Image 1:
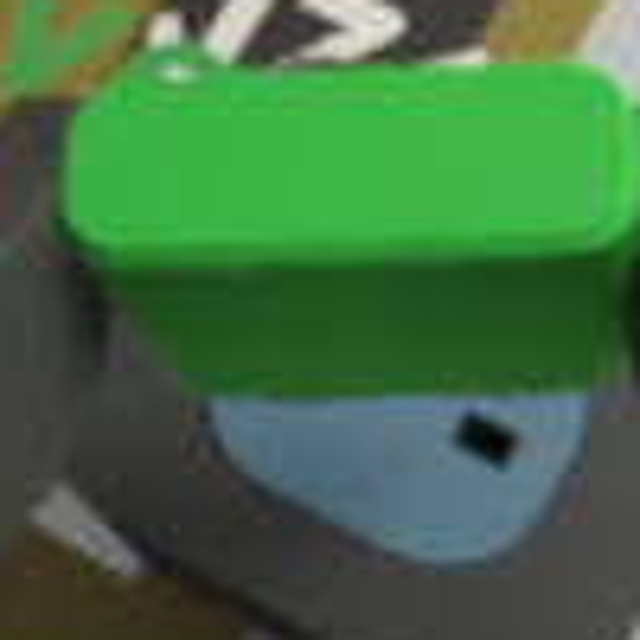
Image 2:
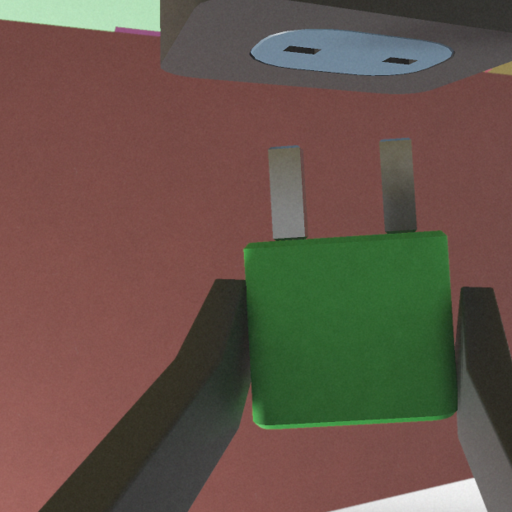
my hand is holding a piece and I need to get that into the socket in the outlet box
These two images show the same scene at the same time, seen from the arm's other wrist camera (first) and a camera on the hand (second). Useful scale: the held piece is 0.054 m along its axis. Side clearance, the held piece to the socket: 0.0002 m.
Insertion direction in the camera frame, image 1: [0.04, 0.47, 0.88]
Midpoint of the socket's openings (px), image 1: (396, 394)
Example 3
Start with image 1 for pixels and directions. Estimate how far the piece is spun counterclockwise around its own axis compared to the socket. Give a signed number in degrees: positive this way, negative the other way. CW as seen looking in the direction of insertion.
+29
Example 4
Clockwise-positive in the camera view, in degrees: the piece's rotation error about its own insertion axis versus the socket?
-29°
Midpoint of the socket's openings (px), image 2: (352, 55)
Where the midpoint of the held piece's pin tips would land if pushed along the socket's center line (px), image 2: (339, 50)
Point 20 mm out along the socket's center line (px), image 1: (387, 334)
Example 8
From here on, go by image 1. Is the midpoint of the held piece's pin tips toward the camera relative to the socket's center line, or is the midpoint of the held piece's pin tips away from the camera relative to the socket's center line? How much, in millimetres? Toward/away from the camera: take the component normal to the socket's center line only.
Toward, 5 mm
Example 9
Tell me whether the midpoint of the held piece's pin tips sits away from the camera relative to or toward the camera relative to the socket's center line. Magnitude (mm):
Toward, 5 mm
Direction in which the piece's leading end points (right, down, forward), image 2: [-0.06, -1.00, 0.04]
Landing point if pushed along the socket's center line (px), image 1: (417, 433)
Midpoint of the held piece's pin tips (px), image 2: (340, 143)
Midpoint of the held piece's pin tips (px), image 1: (411, 382)
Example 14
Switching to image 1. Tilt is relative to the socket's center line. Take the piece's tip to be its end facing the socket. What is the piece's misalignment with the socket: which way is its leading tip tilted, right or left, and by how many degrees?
Right, 3 degrees
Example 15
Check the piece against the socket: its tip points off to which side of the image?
Right
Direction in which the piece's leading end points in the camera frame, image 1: [0.09, 0.45, 0.89]
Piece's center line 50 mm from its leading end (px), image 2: (355, 396)
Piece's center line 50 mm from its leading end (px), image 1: (347, 179)
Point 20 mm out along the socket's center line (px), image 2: (354, 152)
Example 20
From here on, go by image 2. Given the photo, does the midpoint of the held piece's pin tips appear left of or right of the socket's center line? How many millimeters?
Left, 3 mm
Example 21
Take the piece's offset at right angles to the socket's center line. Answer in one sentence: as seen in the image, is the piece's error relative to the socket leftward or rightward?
Its error is leftward.
